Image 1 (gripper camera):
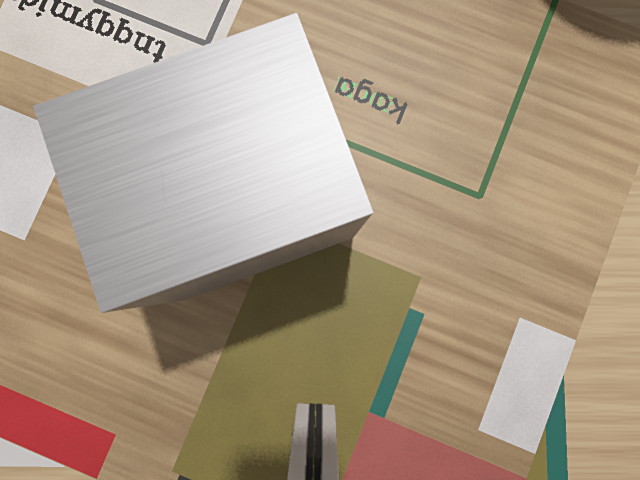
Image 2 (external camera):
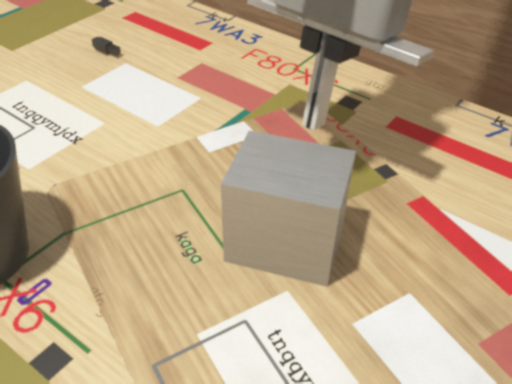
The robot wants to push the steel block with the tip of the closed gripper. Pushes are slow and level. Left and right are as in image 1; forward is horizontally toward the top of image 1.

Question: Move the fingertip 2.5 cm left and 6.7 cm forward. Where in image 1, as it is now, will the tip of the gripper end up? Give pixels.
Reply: (230, 195)

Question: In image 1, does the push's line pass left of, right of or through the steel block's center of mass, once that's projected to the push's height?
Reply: Through it

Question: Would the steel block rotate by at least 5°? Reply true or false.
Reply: false
